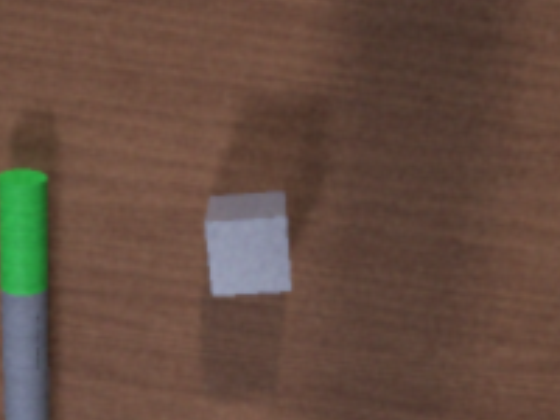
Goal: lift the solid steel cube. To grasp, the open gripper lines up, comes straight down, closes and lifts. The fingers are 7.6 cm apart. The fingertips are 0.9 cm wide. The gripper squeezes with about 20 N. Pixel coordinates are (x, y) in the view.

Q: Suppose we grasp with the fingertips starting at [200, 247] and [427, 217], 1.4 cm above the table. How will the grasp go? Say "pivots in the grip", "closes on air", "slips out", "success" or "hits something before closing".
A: success
